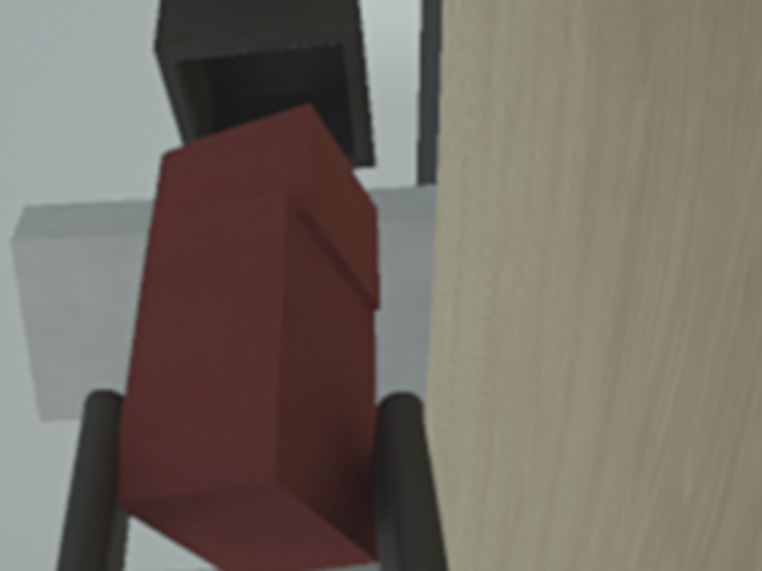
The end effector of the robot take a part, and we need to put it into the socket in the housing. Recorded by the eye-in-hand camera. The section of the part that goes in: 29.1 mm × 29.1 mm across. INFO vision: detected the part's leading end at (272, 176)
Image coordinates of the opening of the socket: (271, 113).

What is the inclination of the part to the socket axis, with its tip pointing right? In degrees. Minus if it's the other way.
+3
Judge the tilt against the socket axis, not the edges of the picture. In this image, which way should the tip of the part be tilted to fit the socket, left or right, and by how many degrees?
Left, 3 degrees
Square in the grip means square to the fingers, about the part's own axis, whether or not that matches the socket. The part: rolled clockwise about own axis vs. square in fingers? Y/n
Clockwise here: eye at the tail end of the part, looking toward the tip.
no
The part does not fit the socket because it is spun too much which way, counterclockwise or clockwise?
counterclockwise
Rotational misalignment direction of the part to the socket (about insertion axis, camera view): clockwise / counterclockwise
counterclockwise
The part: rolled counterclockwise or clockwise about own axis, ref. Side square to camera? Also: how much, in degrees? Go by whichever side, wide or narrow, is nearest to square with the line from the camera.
counterclockwise, 29°
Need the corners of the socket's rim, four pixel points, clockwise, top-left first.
(178, 64), (342, 46), (356, 157), (209, 172)
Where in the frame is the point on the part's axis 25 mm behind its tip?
(266, 291)
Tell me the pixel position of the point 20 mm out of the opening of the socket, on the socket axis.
(272, 192)
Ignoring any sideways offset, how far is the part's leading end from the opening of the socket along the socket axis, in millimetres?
16 mm
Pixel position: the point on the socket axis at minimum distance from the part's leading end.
(272, 175)
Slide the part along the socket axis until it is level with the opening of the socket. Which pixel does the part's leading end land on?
(272, 113)
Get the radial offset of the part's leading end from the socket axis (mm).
0 mm
